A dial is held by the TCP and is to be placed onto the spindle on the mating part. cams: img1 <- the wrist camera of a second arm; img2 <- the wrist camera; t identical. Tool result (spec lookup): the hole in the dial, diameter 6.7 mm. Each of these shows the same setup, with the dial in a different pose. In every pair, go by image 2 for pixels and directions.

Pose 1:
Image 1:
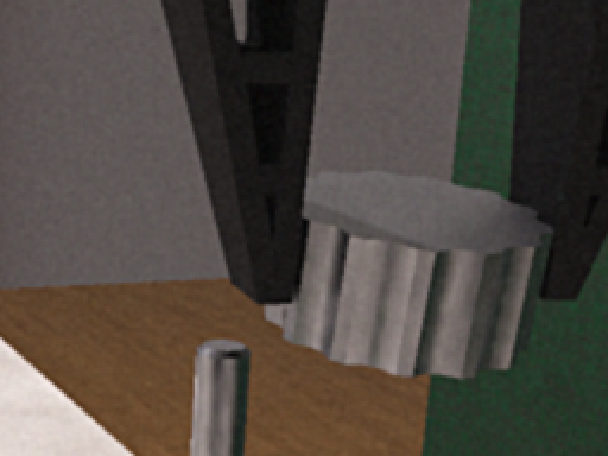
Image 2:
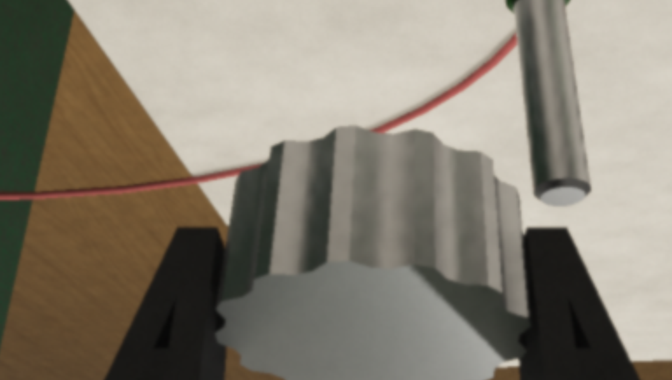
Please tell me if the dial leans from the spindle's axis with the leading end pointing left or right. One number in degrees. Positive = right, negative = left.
1
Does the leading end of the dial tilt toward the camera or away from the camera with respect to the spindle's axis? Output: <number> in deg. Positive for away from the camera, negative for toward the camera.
7

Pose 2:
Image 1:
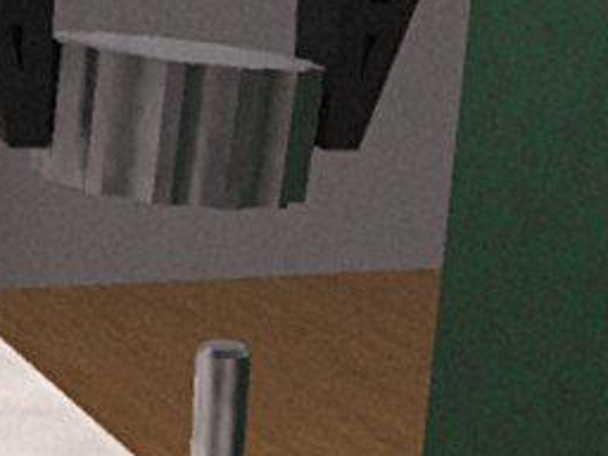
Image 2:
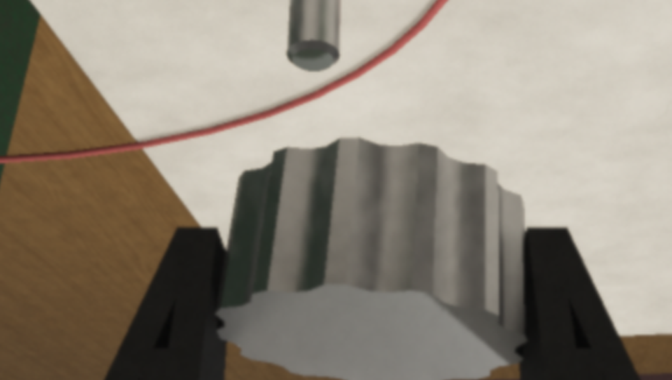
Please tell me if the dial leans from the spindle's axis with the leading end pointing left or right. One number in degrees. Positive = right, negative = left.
4
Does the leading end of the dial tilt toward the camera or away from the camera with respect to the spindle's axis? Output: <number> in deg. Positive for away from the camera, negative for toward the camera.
1

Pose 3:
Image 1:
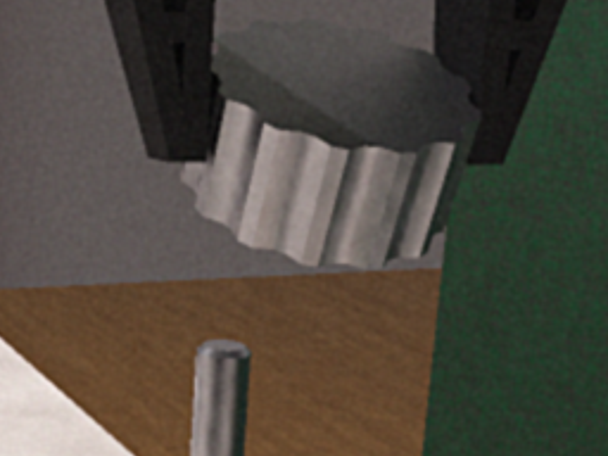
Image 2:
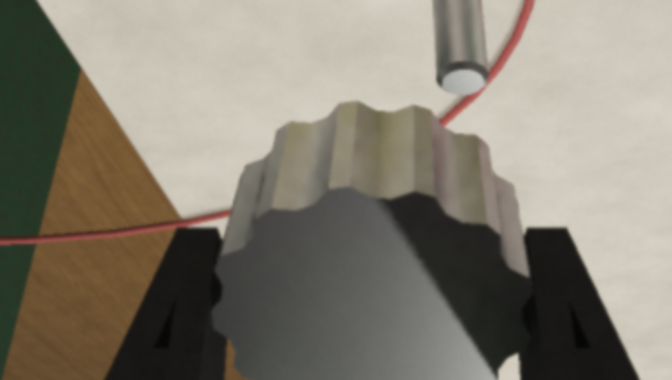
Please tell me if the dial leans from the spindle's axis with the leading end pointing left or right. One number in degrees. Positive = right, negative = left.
1
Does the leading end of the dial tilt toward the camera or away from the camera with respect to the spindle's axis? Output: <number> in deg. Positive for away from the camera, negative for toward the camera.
22

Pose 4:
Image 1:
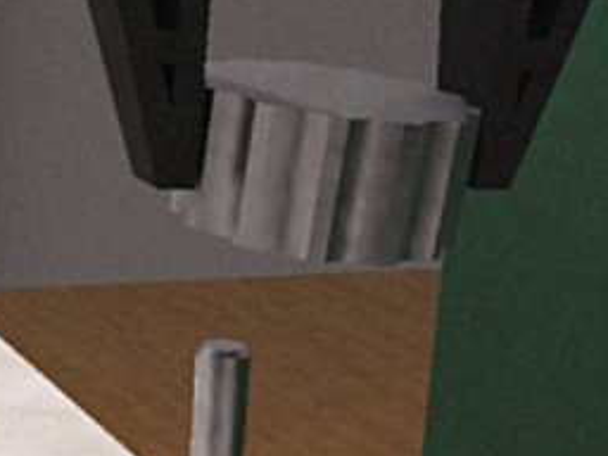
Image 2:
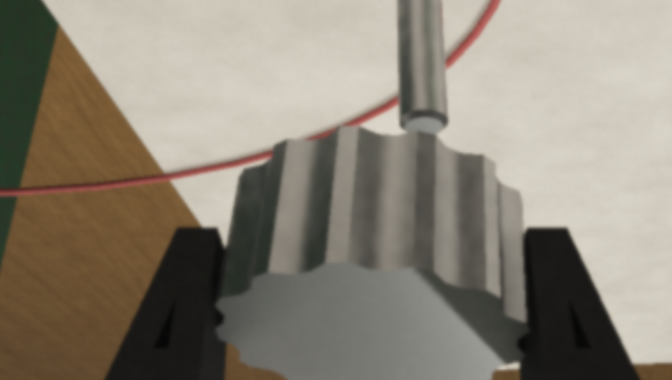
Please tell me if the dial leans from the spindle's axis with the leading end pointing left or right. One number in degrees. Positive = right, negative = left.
3
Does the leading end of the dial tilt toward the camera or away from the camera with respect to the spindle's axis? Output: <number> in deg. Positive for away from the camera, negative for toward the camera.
6
